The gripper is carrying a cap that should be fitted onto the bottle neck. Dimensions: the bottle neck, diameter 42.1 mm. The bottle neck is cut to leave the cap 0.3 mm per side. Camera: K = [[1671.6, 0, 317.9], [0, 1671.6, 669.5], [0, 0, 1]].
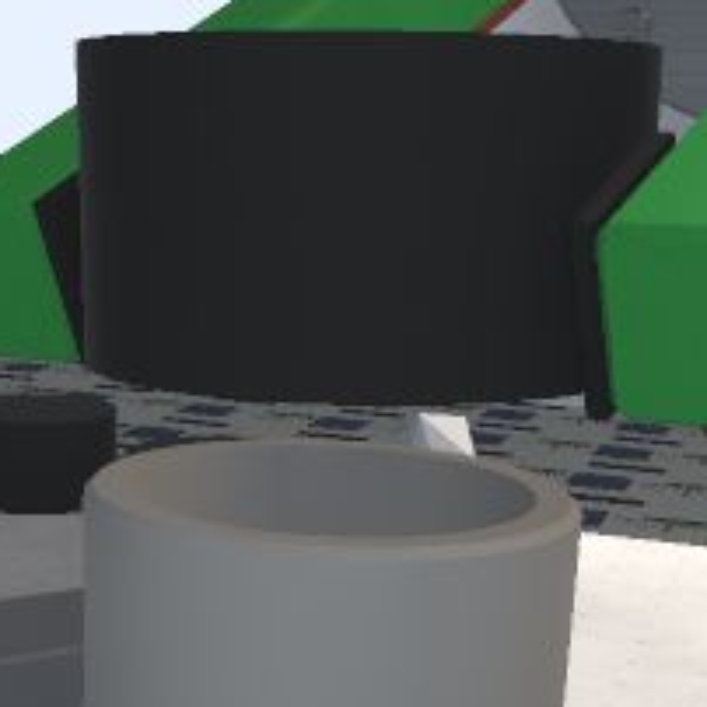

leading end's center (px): [362, 364]
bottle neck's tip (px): [333, 486]
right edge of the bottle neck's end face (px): [570, 497]
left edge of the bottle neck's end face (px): [96, 474]
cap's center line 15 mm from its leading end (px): [365, 176]
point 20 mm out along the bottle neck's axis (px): [344, 243]
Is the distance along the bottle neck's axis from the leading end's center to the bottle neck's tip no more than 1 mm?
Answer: no
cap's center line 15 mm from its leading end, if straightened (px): [371, 176]
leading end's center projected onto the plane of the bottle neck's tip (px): [355, 485]
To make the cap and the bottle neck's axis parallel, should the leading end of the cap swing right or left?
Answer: left
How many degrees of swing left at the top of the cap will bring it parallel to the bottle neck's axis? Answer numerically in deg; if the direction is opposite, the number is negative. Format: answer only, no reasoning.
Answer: -2
